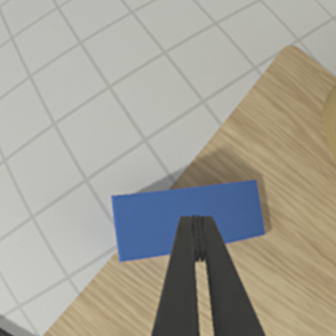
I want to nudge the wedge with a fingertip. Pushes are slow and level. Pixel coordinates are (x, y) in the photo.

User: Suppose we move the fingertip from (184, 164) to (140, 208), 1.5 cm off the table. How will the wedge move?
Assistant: It slides, and turns counterclockwise by about 20° (seen from above).
